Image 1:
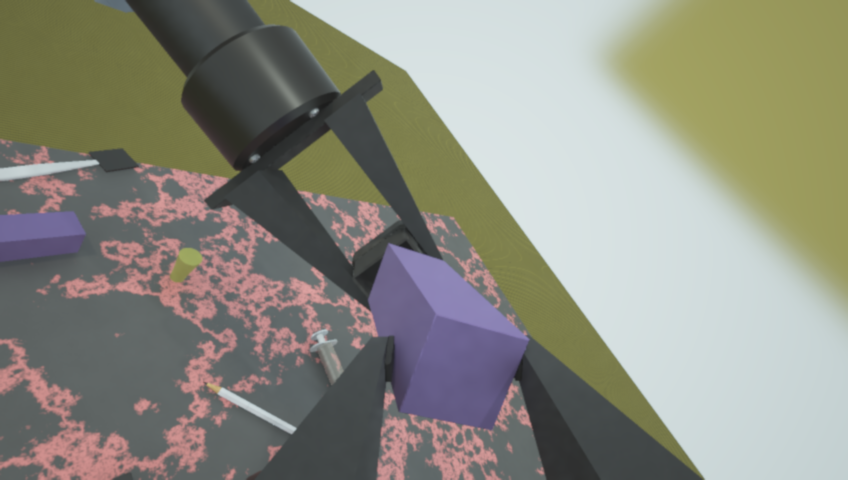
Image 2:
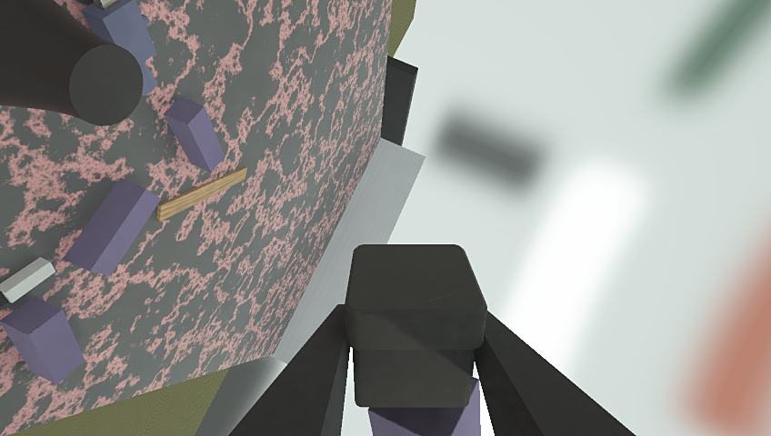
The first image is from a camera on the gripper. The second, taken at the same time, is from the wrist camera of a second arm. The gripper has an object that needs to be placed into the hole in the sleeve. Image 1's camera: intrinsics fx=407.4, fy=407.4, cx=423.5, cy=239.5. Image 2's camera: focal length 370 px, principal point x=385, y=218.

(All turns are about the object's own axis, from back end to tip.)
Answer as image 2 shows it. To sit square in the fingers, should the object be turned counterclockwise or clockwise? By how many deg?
clockwise, 21.0°
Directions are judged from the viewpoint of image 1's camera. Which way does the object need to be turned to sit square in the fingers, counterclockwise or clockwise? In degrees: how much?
counterclockwise, 21.0°
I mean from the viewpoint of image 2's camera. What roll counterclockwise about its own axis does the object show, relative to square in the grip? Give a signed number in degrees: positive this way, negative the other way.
21.0
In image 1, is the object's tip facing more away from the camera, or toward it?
away
